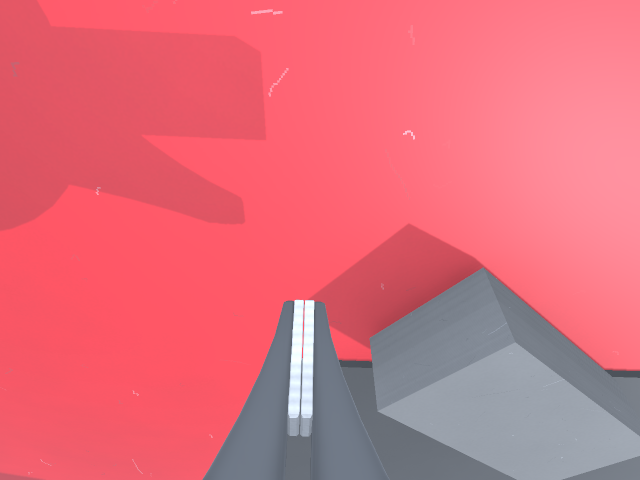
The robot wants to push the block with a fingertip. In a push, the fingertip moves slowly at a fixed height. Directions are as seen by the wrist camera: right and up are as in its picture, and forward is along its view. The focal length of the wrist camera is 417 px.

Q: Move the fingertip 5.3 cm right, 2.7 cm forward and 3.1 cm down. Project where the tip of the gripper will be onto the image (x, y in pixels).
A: [483, 400]

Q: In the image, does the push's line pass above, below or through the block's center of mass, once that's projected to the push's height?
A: Through it

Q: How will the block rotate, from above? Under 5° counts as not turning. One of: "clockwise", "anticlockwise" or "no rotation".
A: no rotation

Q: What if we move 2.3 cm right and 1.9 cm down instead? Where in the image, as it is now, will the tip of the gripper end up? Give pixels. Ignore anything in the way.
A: [402, 391]

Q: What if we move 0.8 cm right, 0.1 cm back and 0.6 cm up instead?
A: [336, 284]

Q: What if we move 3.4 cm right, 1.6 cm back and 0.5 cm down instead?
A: [472, 350]

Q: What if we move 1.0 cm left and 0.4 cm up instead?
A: [263, 294]

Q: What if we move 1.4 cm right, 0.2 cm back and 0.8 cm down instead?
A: [365, 349]

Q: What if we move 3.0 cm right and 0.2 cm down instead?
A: [434, 318]
